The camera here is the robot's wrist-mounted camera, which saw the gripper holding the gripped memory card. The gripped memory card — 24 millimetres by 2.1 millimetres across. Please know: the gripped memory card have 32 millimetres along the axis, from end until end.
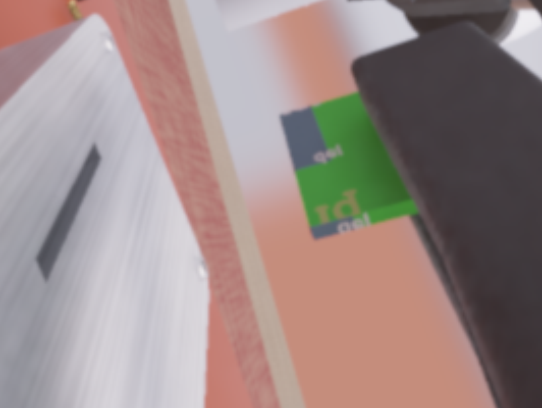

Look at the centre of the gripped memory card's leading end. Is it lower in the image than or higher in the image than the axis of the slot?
lower

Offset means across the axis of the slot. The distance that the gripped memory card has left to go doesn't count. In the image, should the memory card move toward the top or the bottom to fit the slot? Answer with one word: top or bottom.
top

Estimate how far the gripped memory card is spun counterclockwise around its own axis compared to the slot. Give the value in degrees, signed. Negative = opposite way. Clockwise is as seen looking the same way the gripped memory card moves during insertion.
10

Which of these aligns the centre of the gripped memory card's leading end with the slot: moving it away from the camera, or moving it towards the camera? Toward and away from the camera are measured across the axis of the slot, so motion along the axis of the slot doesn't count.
towards

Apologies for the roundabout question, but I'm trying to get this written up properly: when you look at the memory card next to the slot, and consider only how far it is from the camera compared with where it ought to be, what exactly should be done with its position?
Move it closer to the camera

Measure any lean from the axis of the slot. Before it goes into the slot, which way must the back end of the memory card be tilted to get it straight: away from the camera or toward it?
The back end must be tilted 2° toward the camera.

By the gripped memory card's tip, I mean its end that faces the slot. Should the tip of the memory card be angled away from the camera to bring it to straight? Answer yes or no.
yes

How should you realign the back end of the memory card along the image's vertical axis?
Tilt it up

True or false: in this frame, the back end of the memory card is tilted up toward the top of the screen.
False

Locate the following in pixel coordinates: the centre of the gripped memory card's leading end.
(293, 168)

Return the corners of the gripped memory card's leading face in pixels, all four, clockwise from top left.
(278, 114), (282, 125), (313, 241), (308, 227)

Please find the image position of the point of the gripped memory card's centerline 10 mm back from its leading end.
(362, 149)

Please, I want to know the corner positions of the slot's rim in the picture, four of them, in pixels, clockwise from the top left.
(94, 141), (101, 158), (46, 284), (35, 258)

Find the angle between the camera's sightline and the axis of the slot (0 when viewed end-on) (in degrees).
66

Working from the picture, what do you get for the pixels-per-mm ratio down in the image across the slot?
9.1

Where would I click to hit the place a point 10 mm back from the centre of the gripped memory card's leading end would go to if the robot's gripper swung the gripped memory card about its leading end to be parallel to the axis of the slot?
(361, 146)

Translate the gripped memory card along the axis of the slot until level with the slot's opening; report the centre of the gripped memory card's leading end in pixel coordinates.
(135, 220)
